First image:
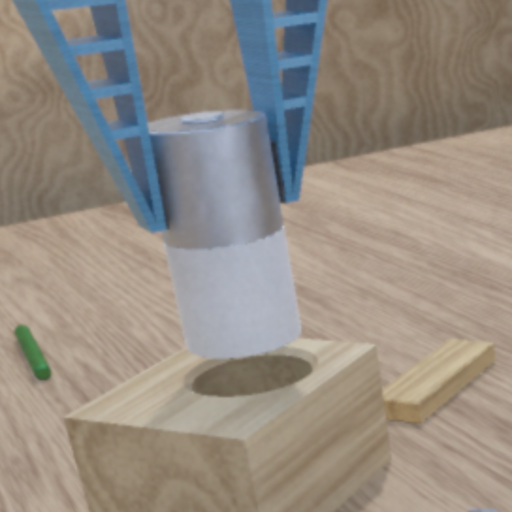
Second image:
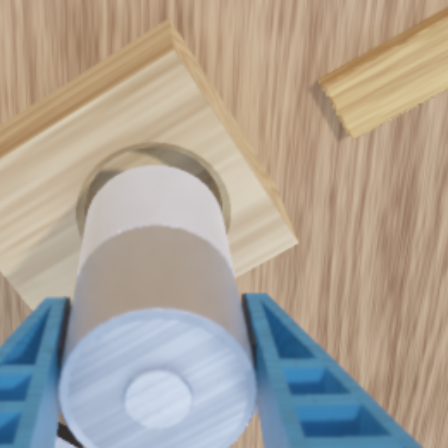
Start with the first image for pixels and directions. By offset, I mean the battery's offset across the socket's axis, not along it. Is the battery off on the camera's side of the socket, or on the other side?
the other side
